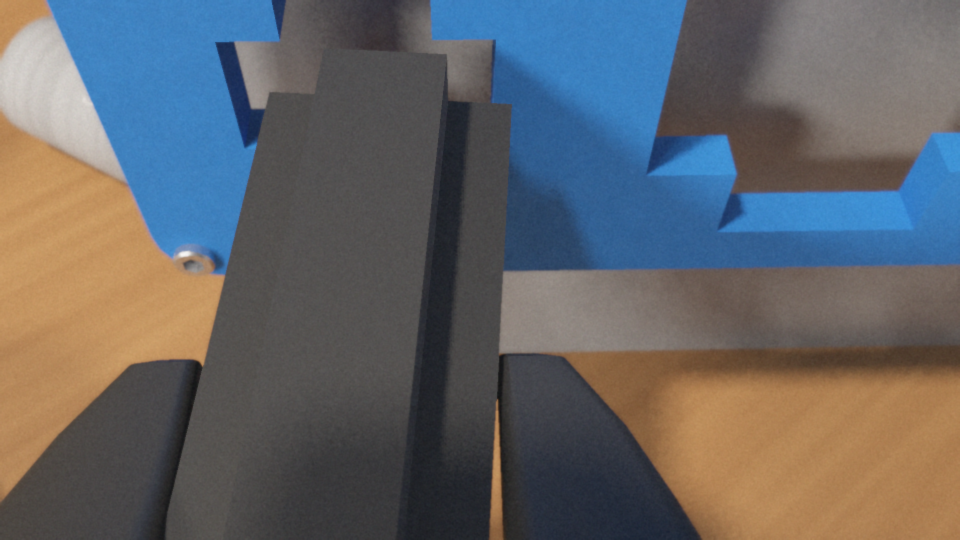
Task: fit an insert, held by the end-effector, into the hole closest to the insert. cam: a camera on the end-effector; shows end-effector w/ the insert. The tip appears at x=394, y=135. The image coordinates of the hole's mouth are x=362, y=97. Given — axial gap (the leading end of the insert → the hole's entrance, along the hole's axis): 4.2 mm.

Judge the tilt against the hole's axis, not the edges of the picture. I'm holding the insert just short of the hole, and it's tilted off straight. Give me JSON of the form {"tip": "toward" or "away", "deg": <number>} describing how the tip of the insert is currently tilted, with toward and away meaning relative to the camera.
{"tip": "toward", "deg": 5}
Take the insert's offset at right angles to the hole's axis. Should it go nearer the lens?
Yes
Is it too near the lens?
No
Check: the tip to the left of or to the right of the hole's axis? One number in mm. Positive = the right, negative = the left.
4.1
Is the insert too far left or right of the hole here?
right
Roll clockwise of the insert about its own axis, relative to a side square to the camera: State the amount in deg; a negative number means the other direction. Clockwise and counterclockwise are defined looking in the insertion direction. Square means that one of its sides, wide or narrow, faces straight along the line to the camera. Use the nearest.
-9
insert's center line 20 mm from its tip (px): x=375, y=273
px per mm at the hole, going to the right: 8.1
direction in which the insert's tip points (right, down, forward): [0.06, -0.85, 0.53]
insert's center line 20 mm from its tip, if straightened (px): x=389, y=265
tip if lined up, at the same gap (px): x=361, y=121
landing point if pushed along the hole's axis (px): x=395, y=112
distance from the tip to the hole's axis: 4.6 mm
